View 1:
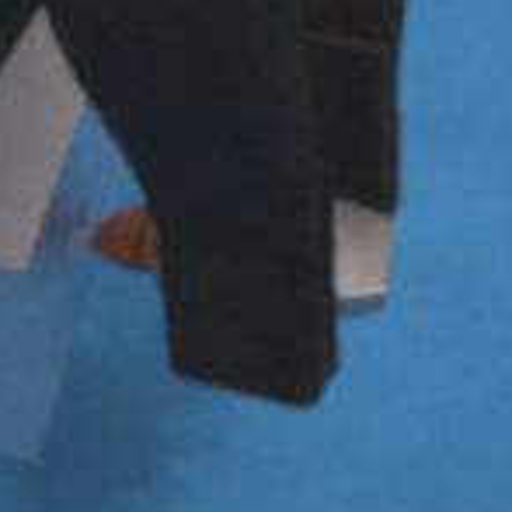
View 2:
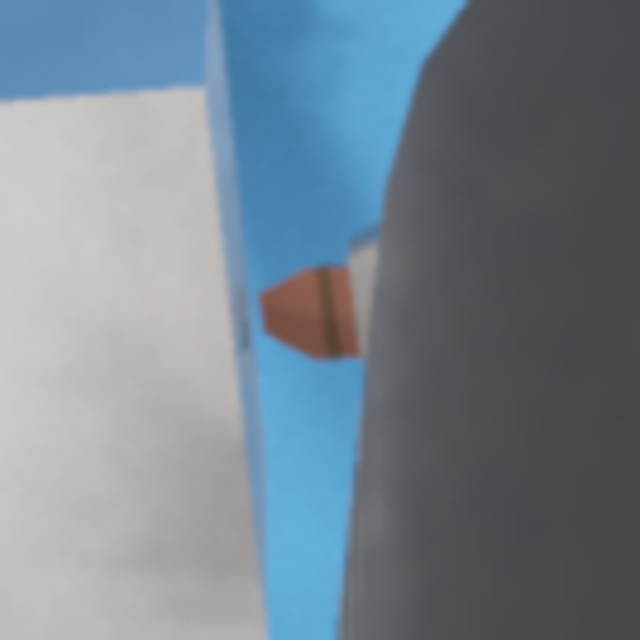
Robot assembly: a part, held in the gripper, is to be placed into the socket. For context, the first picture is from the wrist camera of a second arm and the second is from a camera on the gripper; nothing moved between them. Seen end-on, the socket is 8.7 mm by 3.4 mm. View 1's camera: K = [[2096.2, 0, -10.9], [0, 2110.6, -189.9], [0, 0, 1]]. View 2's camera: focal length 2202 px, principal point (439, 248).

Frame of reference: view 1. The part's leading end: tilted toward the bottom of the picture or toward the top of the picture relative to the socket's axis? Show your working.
Leading end at (93, 238)
20 mm back along its center line: (309, 257)
If it were straight, that would be at (307, 273)
The difference has a component of 16.5 px toward the top of the picture
At about 11.29 px/mm, that's 16.5 / 11.29 = 1.5 mm
Its back end leans asin(1.5 / 20) = 4° that way, so its leading end points toward the bottom of the picture
Answer: down
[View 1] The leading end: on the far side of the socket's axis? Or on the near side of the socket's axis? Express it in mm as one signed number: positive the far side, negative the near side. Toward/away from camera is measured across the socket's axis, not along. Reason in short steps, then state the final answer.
View 1: leading end at (93, 238), socket at (77, 234)
View 2: leading end at (261, 310), socket at (244, 332)
Let g be the gap along the axis, d the offset away from view 1's camera, and s the offset downward in view 1
s ≈ 0.1 mm
In view 1 it looks 1.5 mm out along the axis: 0.98 g + 0.18 d = 1.5
In view 2 it looks -1.4 mm across the axis (down is positive): -0.97 d + 0.25 s = -1.4
Solving: g = 1.3 mm, d = 1.5 mm
Answer: +1.5
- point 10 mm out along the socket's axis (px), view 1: (184, 252)
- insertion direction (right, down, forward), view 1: [-0.96, -0.11, 0.25]
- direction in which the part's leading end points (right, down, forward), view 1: [-0.97, -0.03, 0.25]
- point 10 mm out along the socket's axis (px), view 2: (391, 320)
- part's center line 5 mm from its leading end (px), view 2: (334, 303)
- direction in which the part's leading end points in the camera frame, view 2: [-1.00, 0.09, 0.03]
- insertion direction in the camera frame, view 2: [-1.00, 0.08, -0.04]
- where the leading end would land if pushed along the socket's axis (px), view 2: (243, 311)
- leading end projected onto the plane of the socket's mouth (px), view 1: (80, 236)
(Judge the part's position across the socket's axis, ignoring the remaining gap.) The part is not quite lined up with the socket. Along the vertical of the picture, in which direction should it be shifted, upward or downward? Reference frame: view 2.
Downward
